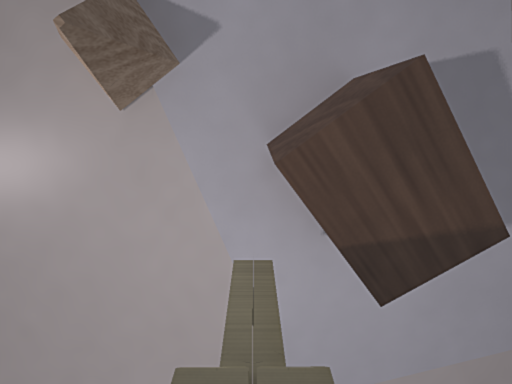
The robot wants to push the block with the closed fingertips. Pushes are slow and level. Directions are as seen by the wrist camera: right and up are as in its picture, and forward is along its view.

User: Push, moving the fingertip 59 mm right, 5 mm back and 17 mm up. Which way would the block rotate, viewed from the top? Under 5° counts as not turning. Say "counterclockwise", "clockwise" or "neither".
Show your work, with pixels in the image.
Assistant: The push goes from (253, 275) to (369, 245).
In the image, it goes mostly right.
The center of mass is at (366, 181). Projected to the push's height, it's at (382, 191).
The push's line passes below the center of mass.
Pushing right, below the center of mass, turns it counterclockwise.
Answer: counterclockwise
